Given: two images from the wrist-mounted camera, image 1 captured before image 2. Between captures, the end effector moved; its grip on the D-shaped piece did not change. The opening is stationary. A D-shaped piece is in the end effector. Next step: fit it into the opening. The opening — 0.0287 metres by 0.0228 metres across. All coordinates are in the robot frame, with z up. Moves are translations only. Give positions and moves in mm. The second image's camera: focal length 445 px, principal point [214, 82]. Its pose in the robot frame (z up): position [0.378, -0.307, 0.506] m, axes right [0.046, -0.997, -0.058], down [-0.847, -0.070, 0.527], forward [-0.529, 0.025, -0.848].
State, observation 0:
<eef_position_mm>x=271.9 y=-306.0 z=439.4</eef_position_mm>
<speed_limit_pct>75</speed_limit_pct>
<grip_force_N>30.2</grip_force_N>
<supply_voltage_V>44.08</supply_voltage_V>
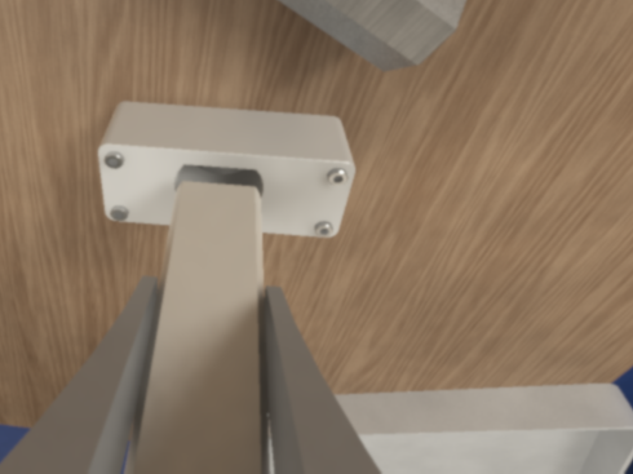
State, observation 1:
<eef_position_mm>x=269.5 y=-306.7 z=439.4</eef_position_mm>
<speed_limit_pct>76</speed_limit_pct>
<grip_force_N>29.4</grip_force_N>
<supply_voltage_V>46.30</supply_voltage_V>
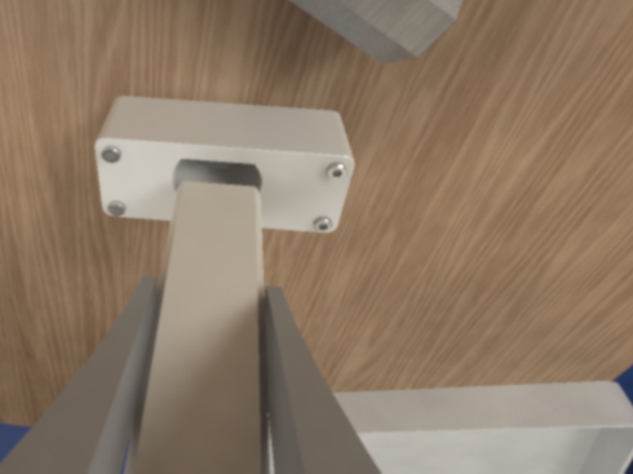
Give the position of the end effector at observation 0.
x=271.9 y=-306.0 z=439.4
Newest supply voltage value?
46.30 V
